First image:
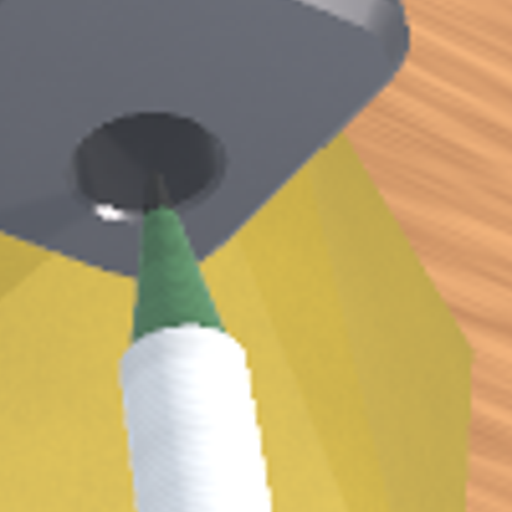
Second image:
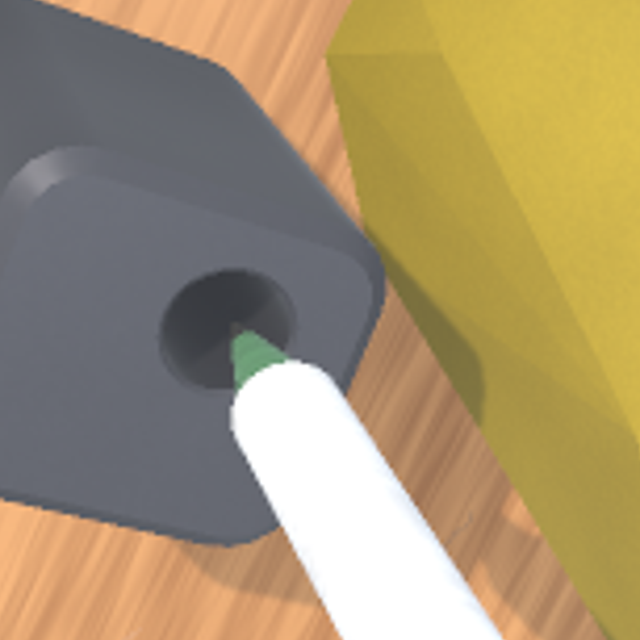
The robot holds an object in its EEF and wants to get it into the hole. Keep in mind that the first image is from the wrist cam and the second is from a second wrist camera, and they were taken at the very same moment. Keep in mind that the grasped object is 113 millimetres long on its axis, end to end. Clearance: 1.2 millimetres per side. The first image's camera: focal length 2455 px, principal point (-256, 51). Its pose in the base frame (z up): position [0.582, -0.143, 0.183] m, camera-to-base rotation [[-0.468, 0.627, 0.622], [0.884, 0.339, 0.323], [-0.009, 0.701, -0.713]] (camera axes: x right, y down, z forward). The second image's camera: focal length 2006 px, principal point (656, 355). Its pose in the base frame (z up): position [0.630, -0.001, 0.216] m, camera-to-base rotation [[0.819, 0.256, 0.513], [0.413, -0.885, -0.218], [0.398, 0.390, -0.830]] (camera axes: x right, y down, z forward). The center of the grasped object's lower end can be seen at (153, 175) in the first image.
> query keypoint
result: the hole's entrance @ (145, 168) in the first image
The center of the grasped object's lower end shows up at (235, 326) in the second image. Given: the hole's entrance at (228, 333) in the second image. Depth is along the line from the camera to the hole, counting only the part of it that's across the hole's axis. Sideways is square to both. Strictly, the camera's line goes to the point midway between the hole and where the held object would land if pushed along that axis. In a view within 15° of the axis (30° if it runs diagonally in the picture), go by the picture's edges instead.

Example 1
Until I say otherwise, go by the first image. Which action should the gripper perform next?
It's lined up and straight, so guide it straight in.
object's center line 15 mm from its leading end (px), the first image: (176, 329)
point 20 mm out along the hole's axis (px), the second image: (285, 430)
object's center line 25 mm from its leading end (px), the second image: (308, 449)
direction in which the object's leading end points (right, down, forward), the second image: [-0.40, -0.39, 0.83]
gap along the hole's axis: 0 mm
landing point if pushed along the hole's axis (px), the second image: (234, 325)
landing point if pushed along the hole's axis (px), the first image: (153, 173)
